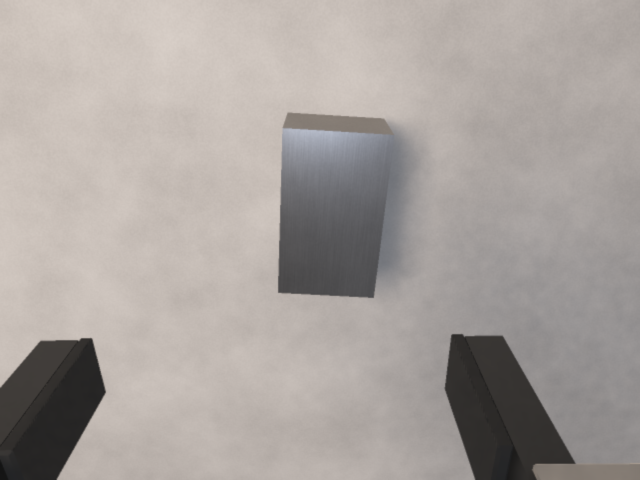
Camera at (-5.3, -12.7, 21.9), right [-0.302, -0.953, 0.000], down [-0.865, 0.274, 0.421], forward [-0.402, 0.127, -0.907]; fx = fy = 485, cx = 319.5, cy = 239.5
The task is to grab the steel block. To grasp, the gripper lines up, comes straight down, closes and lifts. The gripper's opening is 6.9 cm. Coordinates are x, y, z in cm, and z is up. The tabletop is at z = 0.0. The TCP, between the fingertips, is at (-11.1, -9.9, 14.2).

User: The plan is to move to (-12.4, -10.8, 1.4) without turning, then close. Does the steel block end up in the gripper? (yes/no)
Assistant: yes
